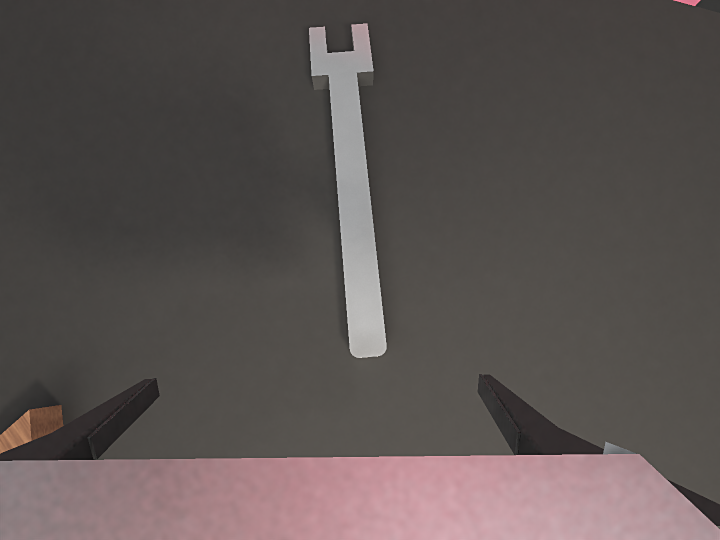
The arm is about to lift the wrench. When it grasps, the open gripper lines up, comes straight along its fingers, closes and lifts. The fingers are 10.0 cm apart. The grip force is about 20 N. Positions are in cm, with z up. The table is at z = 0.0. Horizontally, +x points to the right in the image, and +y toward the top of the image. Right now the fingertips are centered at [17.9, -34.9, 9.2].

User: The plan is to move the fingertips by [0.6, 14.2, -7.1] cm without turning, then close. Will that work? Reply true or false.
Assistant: false

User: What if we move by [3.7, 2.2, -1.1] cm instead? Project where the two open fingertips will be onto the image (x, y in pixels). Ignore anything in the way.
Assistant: [287, 319] and [561, 315]

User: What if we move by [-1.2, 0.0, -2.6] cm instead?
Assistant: [170, 381] and [425, 378]

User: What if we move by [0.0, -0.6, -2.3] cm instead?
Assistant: [194, 398] and [458, 395]

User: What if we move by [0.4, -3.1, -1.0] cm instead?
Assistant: [172, 487] and [489, 484]

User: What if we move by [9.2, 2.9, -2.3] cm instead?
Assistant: [430, 307] and [677, 304]

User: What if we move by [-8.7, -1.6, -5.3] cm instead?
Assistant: [38, 414] and [252, 412]

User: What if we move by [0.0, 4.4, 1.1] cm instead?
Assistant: [160, 243] and [476, 238]

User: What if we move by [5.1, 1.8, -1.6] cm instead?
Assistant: [326, 332] and [593, 328]
